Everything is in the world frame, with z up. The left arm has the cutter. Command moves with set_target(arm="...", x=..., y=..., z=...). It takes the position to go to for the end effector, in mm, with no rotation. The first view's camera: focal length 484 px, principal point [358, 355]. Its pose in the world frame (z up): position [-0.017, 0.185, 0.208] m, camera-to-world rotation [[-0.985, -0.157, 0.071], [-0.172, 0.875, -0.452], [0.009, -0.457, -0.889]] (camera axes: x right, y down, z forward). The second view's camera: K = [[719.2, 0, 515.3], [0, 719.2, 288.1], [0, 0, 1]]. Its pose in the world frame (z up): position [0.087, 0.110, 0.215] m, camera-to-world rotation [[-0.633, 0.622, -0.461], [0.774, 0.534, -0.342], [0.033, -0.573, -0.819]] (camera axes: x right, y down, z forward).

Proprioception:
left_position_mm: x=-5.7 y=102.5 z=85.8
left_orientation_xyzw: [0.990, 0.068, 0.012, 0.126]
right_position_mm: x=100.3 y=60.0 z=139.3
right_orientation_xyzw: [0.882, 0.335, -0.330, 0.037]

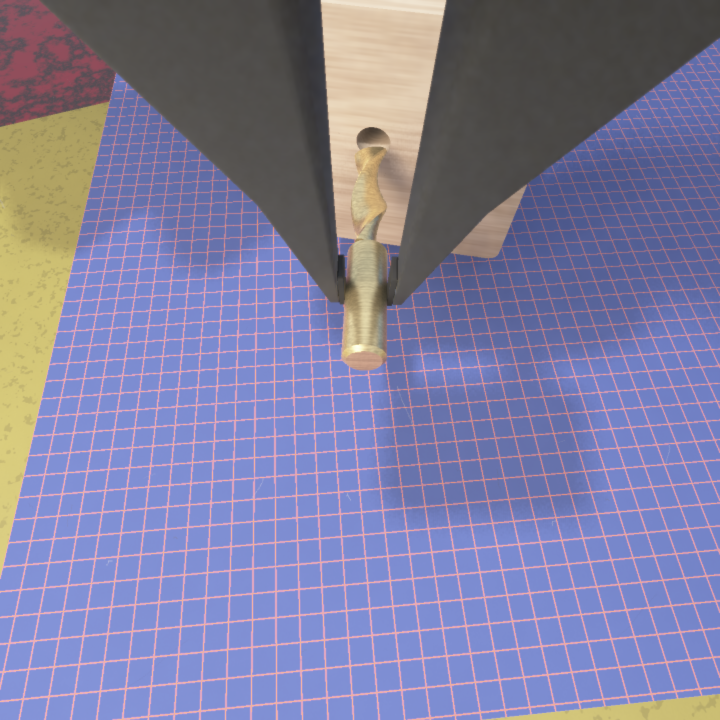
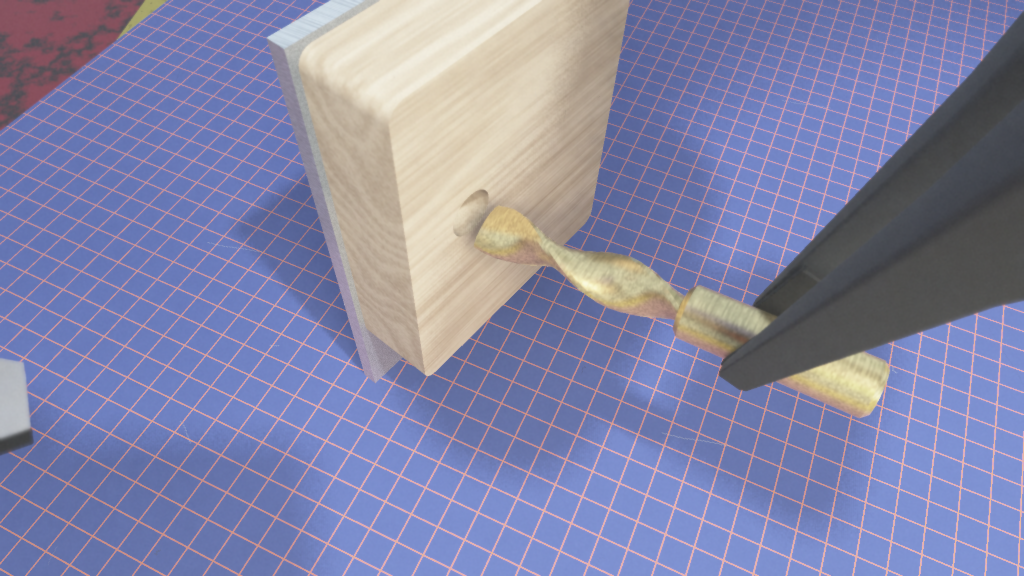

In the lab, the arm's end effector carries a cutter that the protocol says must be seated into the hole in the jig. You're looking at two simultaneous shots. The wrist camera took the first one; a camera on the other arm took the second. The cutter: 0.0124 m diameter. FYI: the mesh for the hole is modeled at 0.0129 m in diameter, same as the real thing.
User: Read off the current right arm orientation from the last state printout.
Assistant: [0.882, 0.335, -0.330, 0.037]
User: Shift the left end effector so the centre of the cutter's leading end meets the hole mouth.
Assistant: set_target(arm="left", x=-5.8, y=97.3, z=86.5)
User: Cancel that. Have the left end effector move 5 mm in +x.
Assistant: set_target(arm="left", x=-0.7, y=102.5, z=85.8)
